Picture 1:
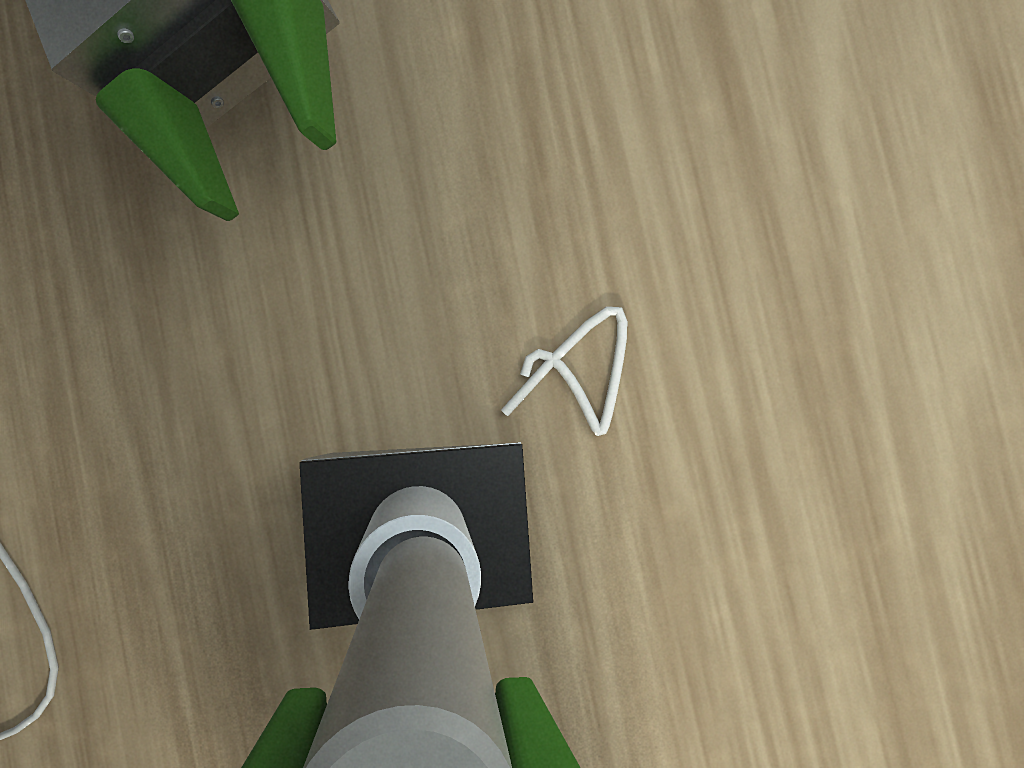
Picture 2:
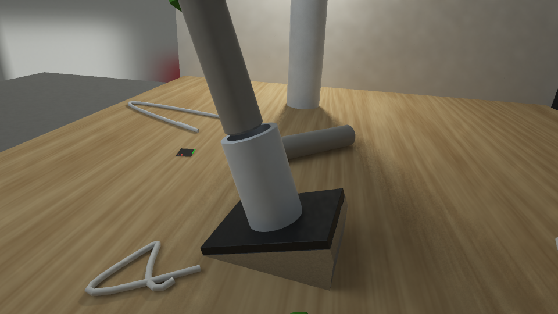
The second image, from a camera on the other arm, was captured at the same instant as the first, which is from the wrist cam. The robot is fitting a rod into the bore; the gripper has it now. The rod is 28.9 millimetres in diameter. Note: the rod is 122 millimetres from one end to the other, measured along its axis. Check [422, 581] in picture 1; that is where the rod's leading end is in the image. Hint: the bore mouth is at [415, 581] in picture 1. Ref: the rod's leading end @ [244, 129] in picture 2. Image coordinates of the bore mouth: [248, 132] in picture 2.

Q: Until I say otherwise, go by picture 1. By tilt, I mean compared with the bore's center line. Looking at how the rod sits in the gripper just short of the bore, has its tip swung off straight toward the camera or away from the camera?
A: Its tip has swung 2° away from the camera.
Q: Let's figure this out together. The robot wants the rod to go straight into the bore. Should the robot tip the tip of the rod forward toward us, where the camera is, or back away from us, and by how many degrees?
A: Forward toward us, 2 degrees.
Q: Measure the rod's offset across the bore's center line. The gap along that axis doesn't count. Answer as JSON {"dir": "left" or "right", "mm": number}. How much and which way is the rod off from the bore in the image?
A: {"dir": "right", "mm": 2}
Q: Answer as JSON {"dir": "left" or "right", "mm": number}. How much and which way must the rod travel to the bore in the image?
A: {"dir": "left", "mm": 2}
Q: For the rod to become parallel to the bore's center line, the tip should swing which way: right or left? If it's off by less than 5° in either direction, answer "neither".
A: neither
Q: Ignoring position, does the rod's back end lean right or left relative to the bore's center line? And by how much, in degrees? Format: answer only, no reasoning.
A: Left, 1°
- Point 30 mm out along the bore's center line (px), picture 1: [414, 612]
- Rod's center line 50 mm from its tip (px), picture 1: [418, 634]
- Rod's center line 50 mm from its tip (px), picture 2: [221, 60]
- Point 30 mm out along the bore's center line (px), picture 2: [235, 92]
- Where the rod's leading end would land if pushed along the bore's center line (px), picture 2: [245, 133]
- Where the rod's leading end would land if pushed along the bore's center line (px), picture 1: [422, 578]
